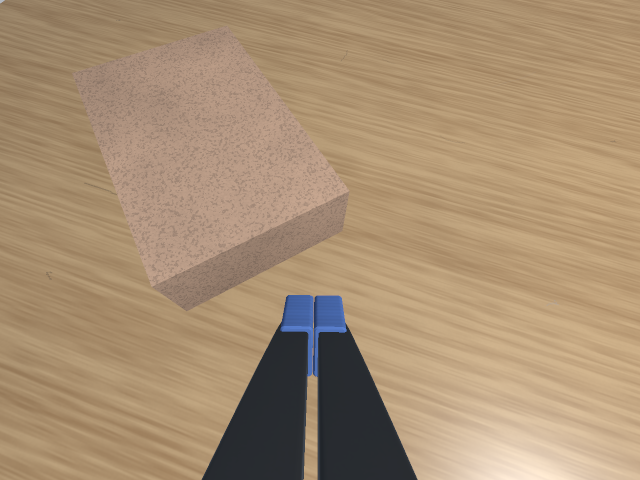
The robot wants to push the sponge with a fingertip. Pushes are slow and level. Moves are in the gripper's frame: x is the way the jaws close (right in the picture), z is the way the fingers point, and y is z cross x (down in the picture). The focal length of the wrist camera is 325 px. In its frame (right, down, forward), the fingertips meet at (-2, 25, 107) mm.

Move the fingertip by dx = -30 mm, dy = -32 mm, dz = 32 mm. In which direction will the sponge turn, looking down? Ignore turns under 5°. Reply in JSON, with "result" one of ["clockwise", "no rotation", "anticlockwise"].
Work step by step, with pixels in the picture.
The push goes from (313, 317) to (237, 199).
In the picture, it goes mostly up.
The center of mass is at (209, 153). Projected to the push's height, it's at (213, 163).
The push's line passes through the center of mass.
Pushing up, through the center of mass, slides it with almost no turn.
Answer: {"result": "no rotation"}
